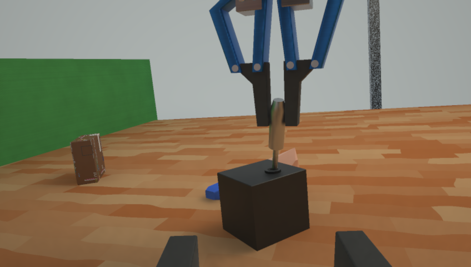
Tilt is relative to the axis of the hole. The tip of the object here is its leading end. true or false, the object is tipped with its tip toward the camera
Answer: false
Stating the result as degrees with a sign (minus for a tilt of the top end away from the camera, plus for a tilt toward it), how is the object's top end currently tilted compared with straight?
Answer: +16°
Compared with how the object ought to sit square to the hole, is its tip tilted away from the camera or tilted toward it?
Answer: Away from the camera
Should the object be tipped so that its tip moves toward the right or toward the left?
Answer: Its tip should move toward the right.
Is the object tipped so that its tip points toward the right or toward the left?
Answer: Its tip points toward the left.
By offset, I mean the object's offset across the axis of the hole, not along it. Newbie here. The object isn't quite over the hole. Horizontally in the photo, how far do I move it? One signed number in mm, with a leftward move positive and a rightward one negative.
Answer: +1.5 mm
